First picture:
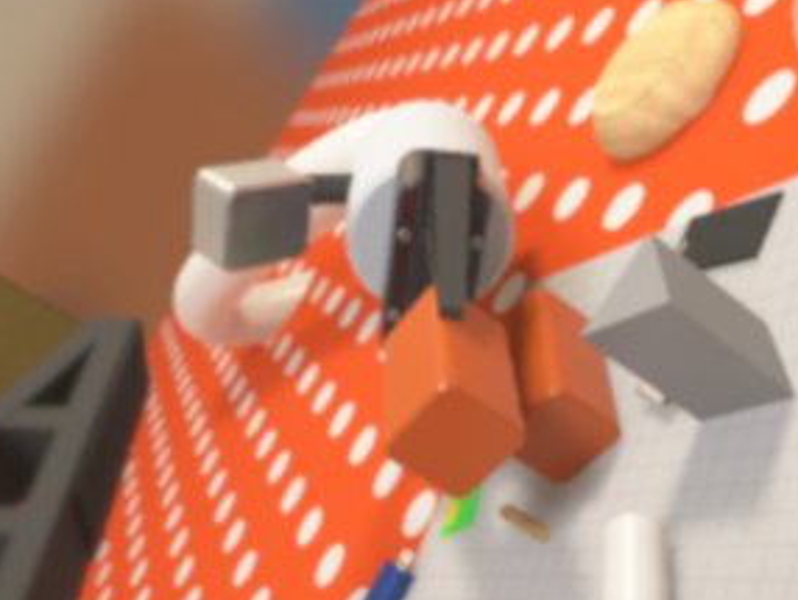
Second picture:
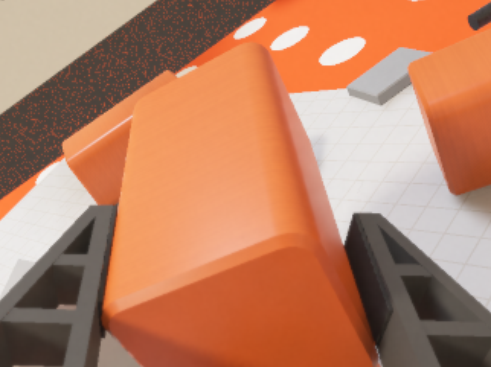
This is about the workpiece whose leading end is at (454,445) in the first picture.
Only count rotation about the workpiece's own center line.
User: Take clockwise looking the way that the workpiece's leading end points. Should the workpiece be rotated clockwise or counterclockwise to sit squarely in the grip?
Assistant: Clockwise

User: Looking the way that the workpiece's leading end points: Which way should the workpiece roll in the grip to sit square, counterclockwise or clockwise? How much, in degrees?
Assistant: Clockwise, 31°

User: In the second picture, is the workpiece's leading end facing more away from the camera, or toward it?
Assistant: Away

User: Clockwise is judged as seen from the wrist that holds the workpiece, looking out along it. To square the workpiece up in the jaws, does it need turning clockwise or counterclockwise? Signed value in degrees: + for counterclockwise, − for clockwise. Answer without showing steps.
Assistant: -31

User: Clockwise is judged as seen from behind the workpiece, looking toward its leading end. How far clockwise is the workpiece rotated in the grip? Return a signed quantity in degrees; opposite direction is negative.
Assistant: -31
